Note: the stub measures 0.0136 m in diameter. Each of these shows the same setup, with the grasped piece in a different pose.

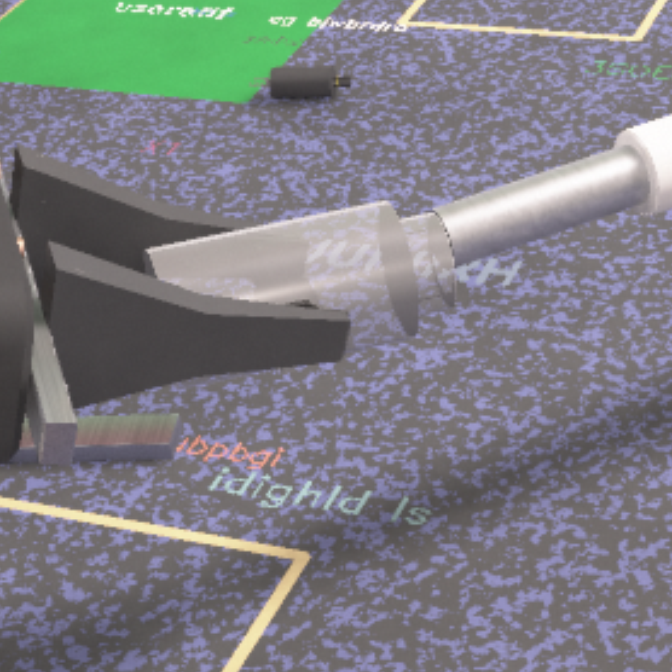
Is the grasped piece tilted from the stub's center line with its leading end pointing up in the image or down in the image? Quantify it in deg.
down, 7°
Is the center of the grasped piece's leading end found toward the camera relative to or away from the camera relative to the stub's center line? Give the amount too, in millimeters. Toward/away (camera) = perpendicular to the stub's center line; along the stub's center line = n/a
toward, 2.0 mm
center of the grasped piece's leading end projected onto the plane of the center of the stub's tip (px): [448, 258]

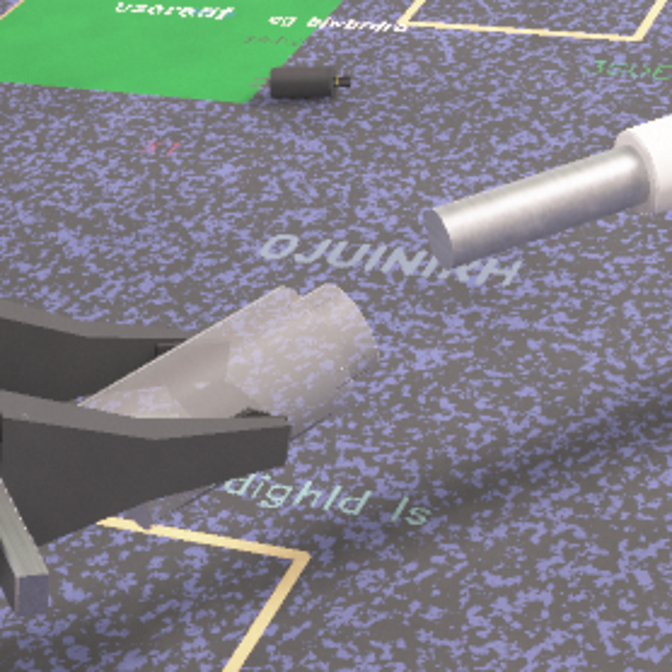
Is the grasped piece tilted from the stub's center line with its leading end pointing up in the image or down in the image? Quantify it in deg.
up, 11°
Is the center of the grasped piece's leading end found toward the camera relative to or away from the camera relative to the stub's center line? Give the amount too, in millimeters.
away, 8.1 mm
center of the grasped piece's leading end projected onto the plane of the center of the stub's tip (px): [443, 293]

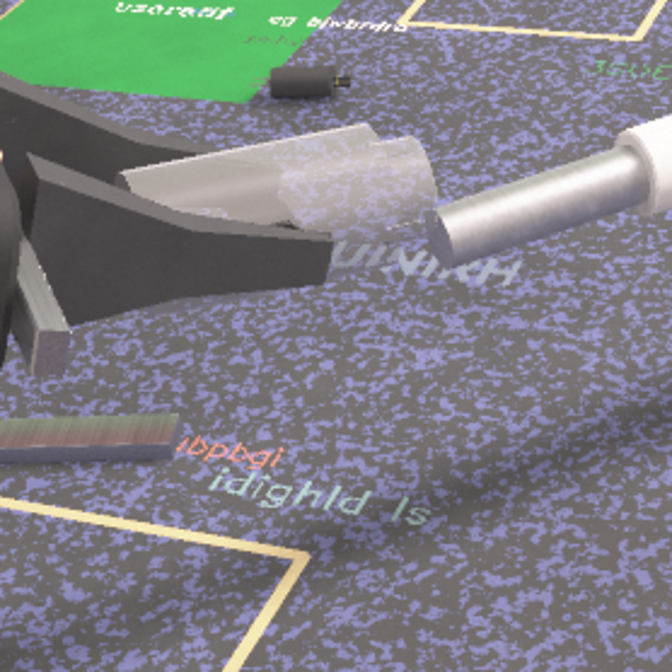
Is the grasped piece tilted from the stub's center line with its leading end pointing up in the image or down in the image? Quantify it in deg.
down, 6°
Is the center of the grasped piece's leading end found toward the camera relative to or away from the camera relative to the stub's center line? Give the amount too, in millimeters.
toward, 7.4 mm
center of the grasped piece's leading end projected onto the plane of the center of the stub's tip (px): [433, 181]

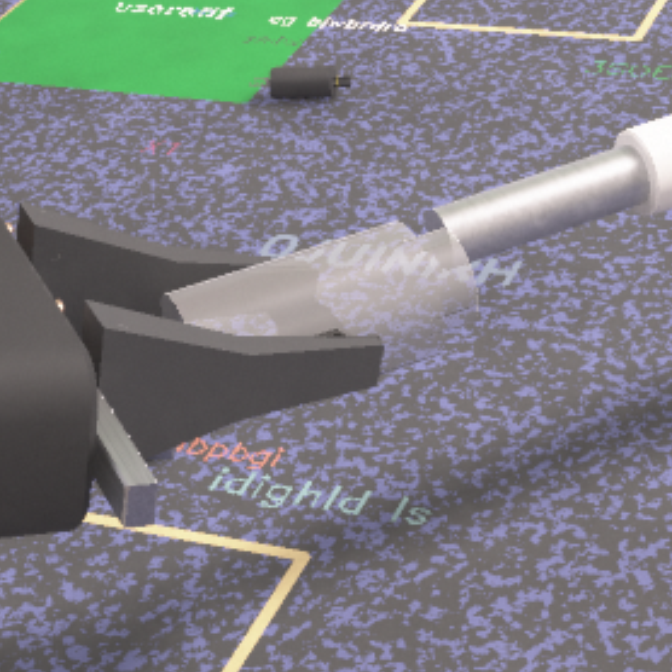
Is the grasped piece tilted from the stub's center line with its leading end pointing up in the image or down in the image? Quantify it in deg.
down, 1°
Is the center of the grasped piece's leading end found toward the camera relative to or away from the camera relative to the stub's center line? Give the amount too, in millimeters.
toward, 5.2 mm
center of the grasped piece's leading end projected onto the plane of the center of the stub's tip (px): [459, 275]

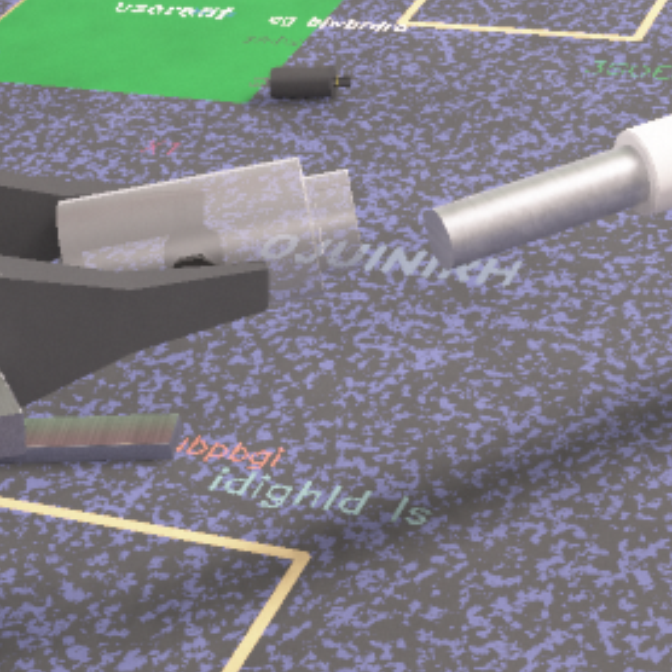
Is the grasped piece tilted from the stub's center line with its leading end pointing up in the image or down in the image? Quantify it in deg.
down, 8°
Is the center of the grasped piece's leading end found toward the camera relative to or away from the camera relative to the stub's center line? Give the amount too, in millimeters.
away, 5.3 mm
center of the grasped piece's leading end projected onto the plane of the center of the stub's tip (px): [417, 197]
